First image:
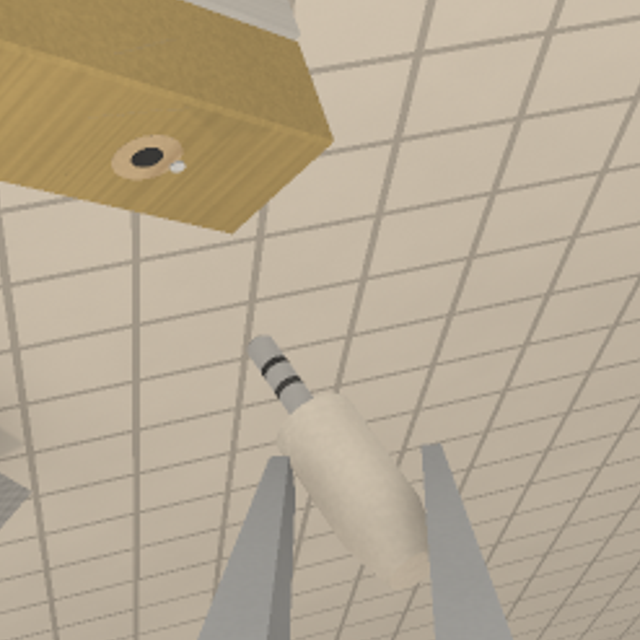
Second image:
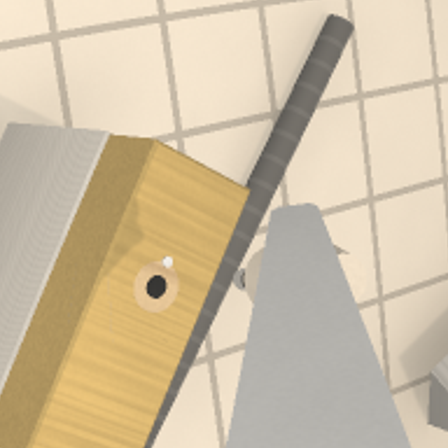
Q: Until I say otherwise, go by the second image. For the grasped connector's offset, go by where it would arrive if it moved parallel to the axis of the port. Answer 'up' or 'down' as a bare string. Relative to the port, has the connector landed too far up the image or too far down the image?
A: up
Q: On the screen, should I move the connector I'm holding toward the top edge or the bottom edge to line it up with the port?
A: bottom
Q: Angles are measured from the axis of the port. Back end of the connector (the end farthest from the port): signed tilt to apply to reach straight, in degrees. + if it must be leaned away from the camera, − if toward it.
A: 16°
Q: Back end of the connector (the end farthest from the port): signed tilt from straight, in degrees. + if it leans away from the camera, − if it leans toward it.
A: -16°
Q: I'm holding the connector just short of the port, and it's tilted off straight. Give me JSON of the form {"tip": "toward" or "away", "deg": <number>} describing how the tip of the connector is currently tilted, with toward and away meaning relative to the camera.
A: {"tip": "away", "deg": 16}
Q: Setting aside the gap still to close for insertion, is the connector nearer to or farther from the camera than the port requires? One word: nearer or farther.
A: nearer
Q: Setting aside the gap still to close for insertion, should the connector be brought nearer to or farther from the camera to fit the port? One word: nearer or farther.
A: farther
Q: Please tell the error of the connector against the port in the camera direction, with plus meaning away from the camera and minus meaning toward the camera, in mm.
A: -3.7 mm
